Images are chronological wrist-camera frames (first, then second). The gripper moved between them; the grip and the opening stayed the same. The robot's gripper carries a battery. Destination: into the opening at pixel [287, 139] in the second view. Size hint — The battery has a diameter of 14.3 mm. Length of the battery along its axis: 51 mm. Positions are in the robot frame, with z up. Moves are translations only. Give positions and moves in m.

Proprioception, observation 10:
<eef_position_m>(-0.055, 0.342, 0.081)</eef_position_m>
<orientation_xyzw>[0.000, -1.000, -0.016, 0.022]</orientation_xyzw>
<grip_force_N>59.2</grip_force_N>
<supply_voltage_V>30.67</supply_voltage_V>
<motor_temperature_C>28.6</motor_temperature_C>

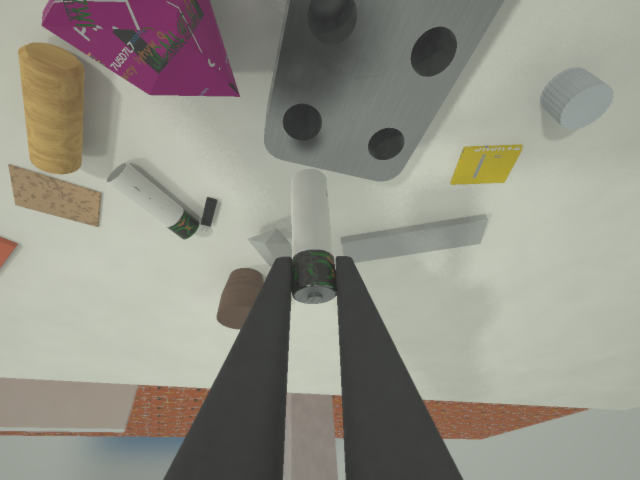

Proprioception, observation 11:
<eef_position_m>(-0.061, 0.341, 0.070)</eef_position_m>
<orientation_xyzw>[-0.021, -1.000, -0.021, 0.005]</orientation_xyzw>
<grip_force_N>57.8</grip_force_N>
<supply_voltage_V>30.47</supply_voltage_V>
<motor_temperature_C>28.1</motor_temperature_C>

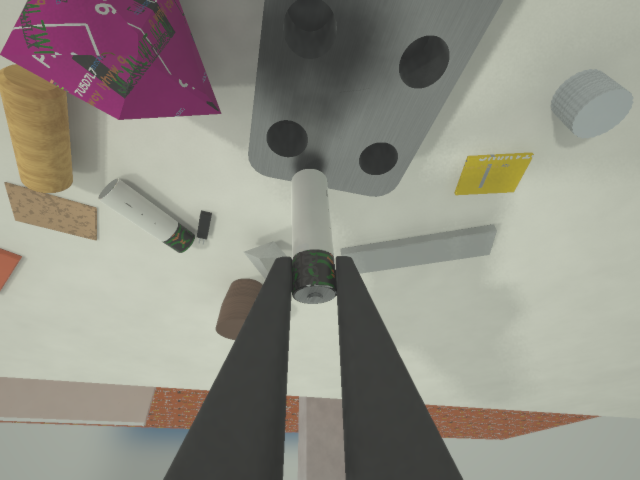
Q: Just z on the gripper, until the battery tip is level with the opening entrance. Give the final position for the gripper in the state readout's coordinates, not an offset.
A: (-0.061, 0.341, 0.065)
